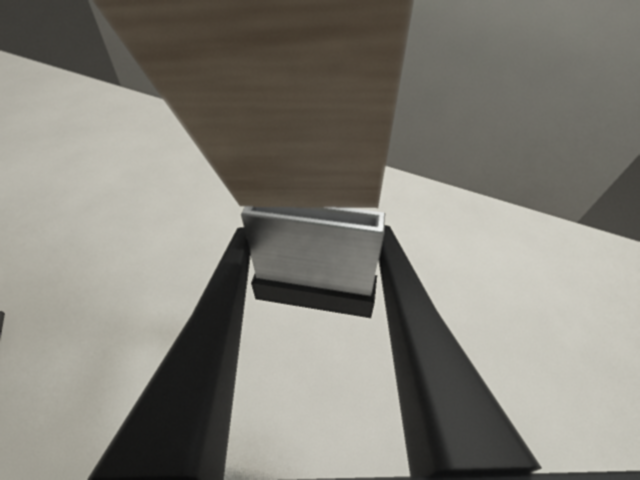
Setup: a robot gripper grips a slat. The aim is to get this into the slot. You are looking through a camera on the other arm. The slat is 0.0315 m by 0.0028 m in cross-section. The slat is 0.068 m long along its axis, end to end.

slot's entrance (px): (313, 212)
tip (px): (308, 202)
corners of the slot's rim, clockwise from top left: (254, 200), (377, 216), (376, 225), (250, 208)
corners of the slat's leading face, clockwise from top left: (241, 196), (378, 197), (378, 208), (240, 206)
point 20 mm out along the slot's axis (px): (311, 143)
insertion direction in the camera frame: [0.00, 0.66, 0.75]
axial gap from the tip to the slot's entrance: 7.6 mm
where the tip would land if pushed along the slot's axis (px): (309, 225)

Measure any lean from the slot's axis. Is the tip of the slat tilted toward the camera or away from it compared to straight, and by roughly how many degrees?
Away from the camera, 20.9°

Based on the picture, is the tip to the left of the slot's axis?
yes

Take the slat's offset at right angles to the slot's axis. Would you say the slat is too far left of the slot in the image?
Yes

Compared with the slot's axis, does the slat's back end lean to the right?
no

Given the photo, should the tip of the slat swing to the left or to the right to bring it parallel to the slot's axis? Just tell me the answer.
left

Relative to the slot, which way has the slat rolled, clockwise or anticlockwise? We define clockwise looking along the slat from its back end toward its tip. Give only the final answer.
anticlockwise

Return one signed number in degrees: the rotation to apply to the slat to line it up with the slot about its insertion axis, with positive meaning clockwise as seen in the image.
6.4

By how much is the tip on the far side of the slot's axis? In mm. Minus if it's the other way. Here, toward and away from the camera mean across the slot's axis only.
-4.4

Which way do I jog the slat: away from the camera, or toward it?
away
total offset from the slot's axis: 4.5 mm
